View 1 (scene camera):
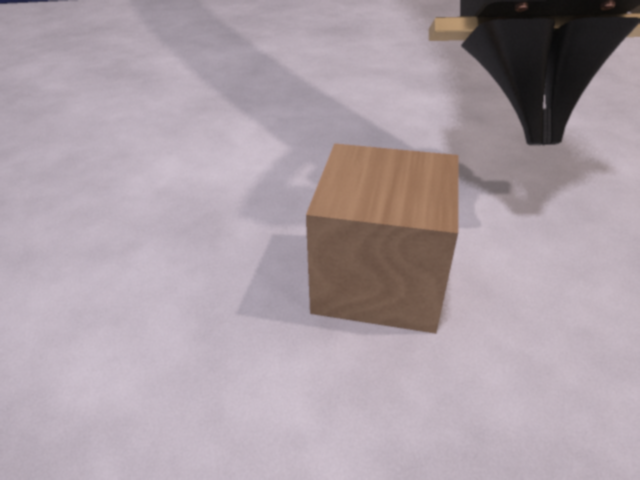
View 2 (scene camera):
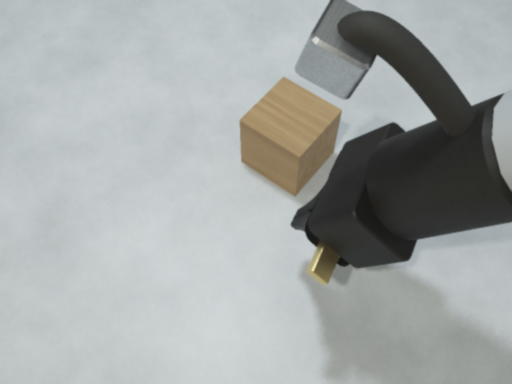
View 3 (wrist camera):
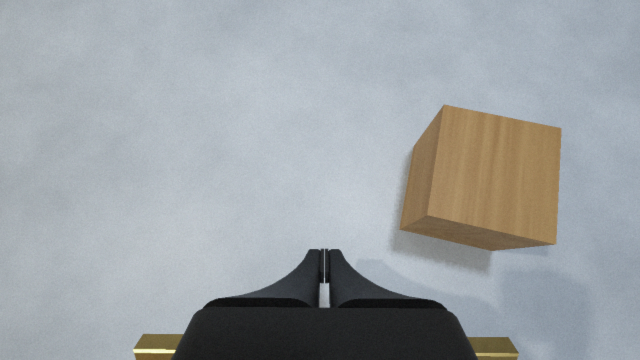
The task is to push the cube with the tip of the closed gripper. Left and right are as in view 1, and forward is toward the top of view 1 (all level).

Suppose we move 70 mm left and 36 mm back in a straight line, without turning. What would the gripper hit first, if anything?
The cube
